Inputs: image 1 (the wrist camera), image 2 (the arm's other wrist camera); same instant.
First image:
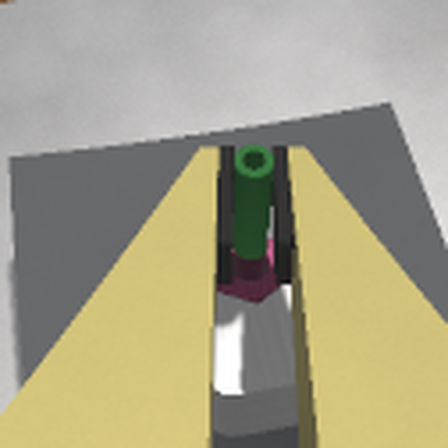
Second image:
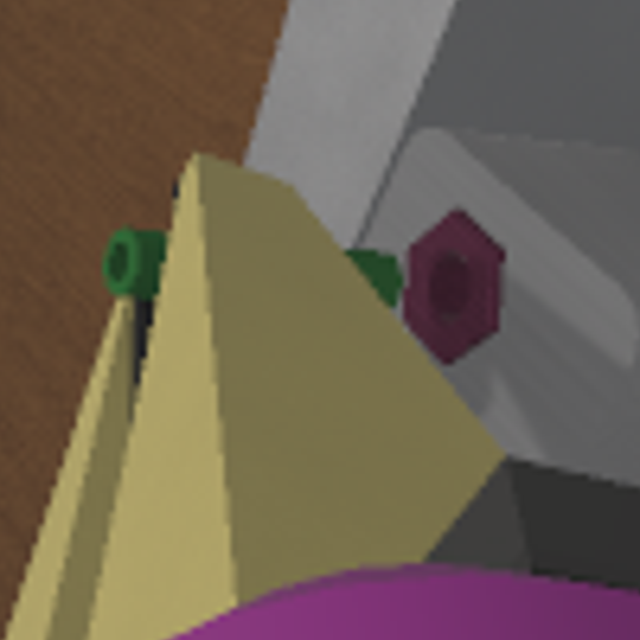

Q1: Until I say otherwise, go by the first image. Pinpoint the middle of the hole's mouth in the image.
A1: [249, 263]
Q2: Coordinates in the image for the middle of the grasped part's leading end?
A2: [250, 245]
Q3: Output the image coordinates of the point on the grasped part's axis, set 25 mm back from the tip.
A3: [253, 171]
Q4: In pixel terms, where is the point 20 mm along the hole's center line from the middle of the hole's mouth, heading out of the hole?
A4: [251, 211]
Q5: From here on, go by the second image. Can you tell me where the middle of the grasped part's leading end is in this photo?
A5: [382, 283]
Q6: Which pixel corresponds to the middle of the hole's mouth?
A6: [445, 286]
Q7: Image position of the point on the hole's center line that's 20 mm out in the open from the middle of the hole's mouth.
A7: [274, 276]
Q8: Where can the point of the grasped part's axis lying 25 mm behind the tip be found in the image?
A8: [152, 265]
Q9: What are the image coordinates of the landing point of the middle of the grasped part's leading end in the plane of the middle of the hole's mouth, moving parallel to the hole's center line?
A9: [445, 286]
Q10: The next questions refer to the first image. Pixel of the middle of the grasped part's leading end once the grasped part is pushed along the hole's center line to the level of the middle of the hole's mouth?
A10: [249, 264]
